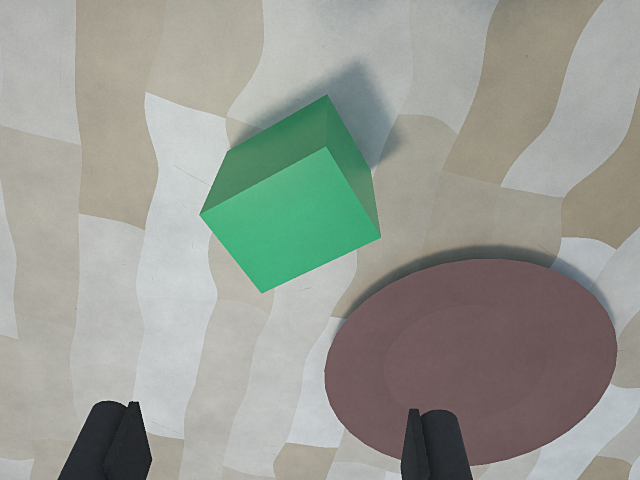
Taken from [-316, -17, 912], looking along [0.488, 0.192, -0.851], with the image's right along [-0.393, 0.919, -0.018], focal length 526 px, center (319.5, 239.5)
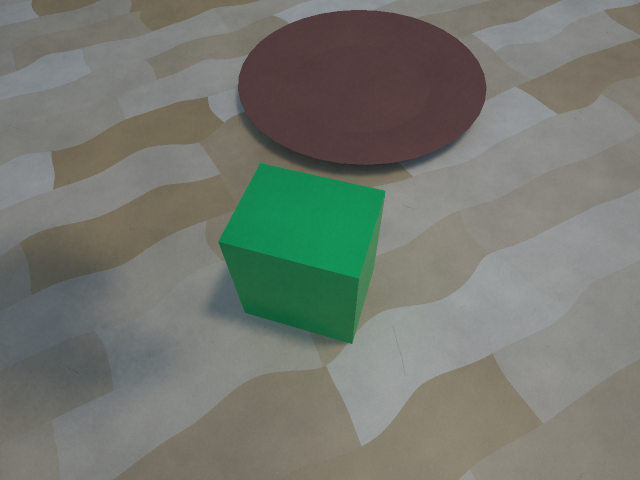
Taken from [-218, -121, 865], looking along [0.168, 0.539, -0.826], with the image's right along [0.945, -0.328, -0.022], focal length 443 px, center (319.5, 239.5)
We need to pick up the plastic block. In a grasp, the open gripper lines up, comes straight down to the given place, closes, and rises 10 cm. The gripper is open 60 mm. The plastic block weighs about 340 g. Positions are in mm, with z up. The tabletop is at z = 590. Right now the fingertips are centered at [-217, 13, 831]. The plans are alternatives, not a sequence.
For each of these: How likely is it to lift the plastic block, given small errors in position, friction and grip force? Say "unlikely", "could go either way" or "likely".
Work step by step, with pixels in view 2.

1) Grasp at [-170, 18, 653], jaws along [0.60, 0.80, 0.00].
Open fingertips: [311, 278] and [342, 197]
Their height above the table: 63 mm
Way in: a finger hits the plastic block at [327, 264].
Answer: unlikely

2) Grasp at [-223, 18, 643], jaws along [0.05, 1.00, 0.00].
Open fingertips: [233, 230] and [252, 316]
Their height above the table: 53 mm
Way in: clear.
The fingers overlap it by 33 mm from their tips.
They meet a corner or a slope.
That's too steep for friction to hold.
Answer: unlikely
